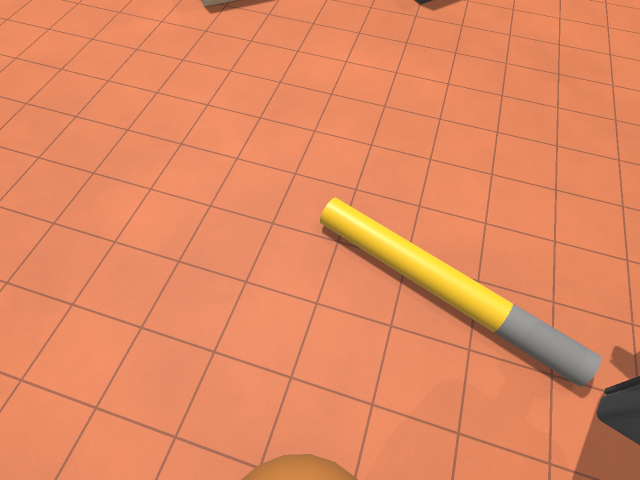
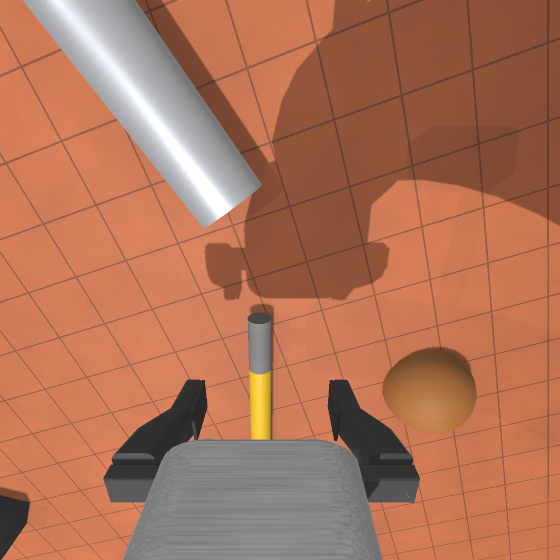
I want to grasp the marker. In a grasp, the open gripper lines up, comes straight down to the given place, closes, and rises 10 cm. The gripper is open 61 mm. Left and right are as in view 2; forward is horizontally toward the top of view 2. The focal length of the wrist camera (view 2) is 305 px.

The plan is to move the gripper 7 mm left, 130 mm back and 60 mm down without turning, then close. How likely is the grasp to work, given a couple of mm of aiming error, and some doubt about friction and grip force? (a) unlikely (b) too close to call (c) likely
c
